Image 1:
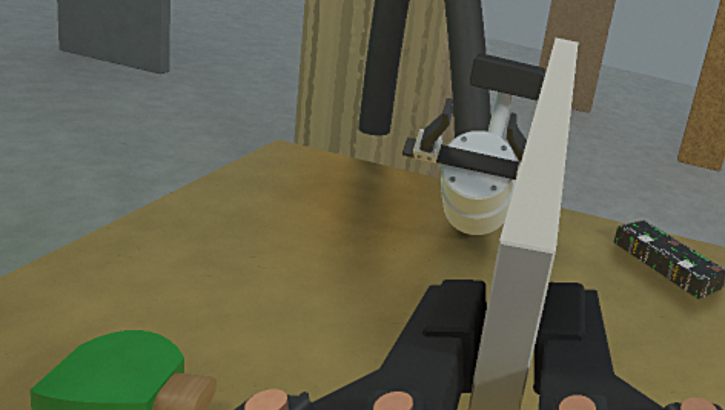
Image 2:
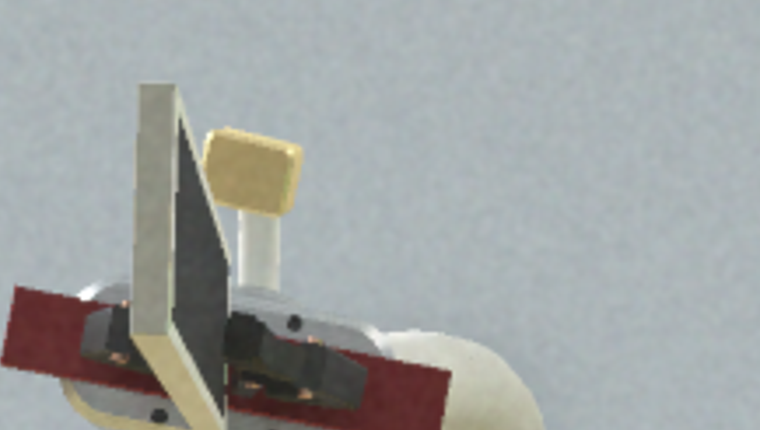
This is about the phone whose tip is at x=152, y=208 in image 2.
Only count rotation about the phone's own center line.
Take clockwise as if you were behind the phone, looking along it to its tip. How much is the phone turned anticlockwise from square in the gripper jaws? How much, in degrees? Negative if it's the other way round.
-10
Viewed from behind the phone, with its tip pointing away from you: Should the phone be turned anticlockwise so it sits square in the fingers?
Yes
